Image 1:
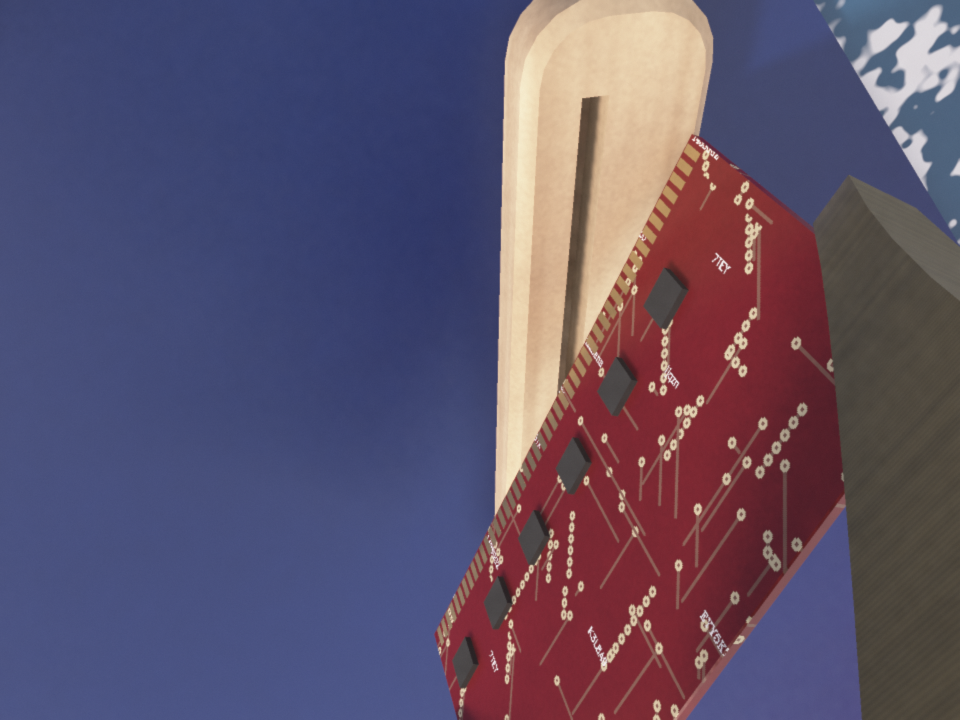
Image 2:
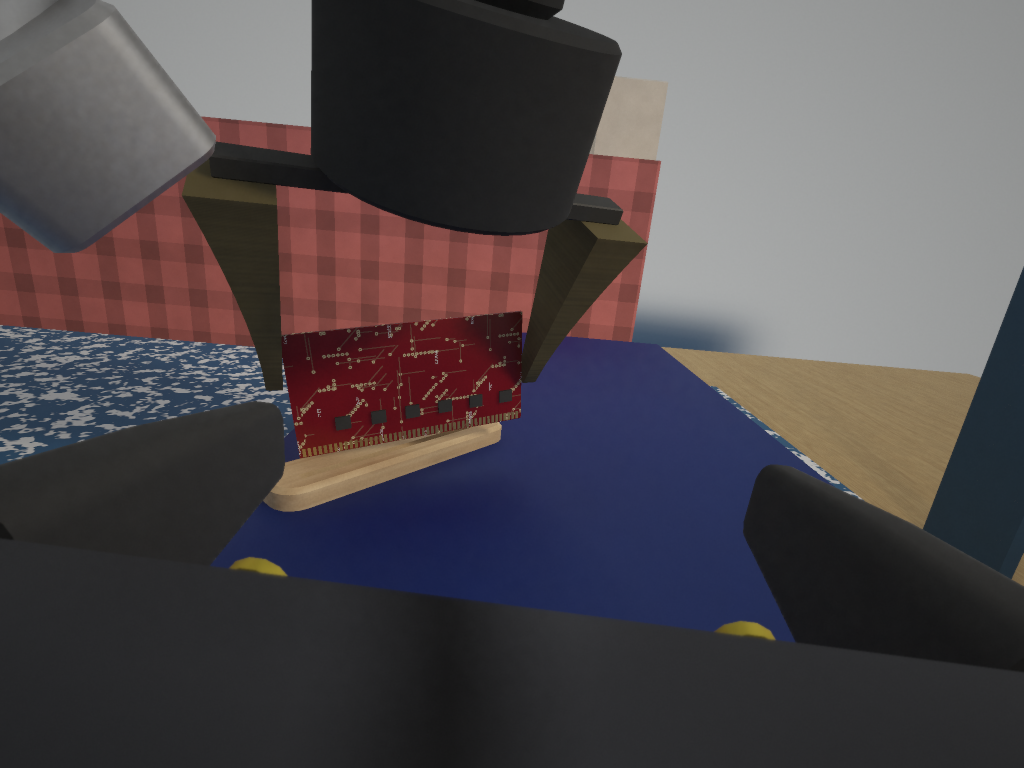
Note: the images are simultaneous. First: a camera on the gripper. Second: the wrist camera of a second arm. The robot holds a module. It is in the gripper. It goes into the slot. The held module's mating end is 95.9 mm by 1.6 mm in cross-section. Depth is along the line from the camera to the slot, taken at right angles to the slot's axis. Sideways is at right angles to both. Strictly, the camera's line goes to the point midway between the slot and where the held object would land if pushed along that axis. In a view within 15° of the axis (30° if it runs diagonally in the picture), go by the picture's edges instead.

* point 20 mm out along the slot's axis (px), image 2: (409, 401)
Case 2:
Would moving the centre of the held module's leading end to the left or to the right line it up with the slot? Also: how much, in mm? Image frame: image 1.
right, 5.4 mm
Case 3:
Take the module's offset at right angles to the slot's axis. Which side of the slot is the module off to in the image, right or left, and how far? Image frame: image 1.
Left, 5.4 mm
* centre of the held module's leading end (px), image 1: (546, 423)
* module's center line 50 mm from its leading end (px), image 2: (410, 323)
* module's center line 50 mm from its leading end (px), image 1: (689, 702)
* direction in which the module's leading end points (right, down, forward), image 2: [-0.01, 0.92, 0.39]
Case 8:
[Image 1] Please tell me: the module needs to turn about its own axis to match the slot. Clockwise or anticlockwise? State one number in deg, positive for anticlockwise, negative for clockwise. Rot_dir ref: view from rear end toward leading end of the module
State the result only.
24
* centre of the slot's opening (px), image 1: (568, 385)
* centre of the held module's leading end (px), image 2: (418, 436)
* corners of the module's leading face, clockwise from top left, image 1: (682, 150), (692, 154), (447, 624), (438, 623)
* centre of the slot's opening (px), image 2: (408, 444)
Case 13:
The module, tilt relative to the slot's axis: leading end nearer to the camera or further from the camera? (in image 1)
further
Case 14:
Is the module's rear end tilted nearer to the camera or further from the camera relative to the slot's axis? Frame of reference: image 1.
nearer
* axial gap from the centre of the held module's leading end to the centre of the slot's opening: 5.5 mm
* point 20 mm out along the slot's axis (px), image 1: (614, 480)
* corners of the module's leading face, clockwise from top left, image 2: (306, 455), (514, 417), (515, 419), (306, 457)
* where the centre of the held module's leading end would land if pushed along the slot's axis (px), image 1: (536, 398)
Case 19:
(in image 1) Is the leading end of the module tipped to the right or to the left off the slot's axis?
left
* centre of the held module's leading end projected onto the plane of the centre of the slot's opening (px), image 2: (418, 447)
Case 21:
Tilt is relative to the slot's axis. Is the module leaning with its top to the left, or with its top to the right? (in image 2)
Top to the left
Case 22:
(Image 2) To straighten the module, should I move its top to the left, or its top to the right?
Top to the right
